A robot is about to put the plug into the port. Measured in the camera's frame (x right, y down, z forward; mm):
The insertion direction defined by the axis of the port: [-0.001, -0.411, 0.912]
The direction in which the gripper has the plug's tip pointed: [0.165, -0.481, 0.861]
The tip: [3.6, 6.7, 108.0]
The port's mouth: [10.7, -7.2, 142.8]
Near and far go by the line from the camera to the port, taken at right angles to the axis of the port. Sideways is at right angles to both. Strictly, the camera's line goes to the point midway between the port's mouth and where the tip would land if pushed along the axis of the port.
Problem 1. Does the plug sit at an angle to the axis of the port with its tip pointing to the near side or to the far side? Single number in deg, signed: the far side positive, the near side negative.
-4

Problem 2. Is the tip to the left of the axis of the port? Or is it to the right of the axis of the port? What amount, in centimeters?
Left, 0.69 cm

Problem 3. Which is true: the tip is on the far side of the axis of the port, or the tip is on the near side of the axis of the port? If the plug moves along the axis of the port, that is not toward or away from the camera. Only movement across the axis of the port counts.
Near side

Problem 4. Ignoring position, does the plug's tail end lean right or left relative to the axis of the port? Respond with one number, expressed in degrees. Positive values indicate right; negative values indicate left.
-10
